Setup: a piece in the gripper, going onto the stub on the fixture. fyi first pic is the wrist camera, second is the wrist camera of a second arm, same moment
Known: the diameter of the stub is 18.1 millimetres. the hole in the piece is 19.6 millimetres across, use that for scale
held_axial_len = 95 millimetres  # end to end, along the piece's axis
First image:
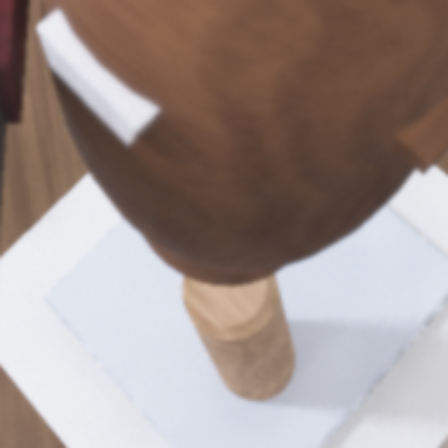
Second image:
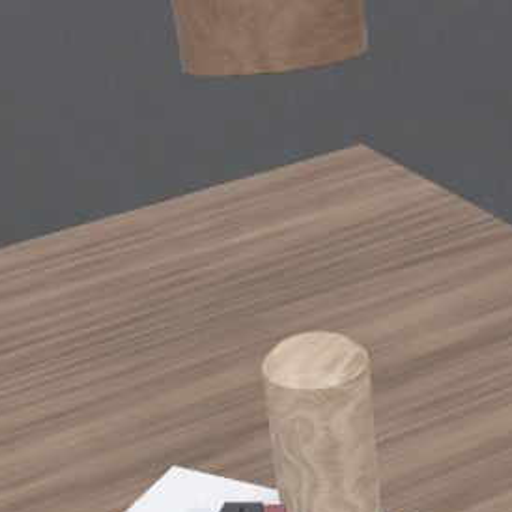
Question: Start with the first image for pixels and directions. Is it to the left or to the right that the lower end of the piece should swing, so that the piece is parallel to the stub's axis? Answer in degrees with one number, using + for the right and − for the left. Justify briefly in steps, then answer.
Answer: Lower end at [223, 190]
50 mm back along its center line: [249, 39]
If it were straight, that would be at [174, 33]
The difference has a component of 68.2 px to the right
At about 8.74 px/mm, that's 68.2 / 8.74 = 7.8 mm
Its top leans asin(7.8 / 50) = 9° that way, so its lower end points to the left
Answer: 9

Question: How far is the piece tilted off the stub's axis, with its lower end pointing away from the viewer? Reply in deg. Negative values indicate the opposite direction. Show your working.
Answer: Lower end at [223, 190]
50 mm back along its center line: [249, 39]
If it were straight, that would be at [174, 33]
The difference has a component of 27.5 px toward the viewer
At about 7.81 px/mm, that's 27.5 / 7.81 = 3.5 mm
Its top leans asin(3.5 / 50) = 4° that way, so its lower end points away from the viewer
Answer: 4

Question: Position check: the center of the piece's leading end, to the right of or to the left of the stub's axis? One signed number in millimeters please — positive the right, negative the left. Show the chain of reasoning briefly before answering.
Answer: Lower end at [223, 190], stub at [228, 285]
Gap along the axis ≈ 48.3 mm
Pushed straight on, it lands at [252, 284]
Its miss has a component of 23.7 px to the right
Scale that way ≈ 5.4 px/mm
Offset = 23.7 / 5.4 = 4.4 mm
Answer: 4.4
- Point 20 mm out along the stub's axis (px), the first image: [215, 251]
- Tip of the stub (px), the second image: [314, 351]
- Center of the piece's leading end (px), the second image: [275, 59]
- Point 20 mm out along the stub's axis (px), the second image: [302, 242]
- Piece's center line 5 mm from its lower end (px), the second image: [270, 25]
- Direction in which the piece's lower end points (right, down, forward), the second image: [0.09, 0.90, 0.43]
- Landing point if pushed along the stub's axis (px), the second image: [305, 340]
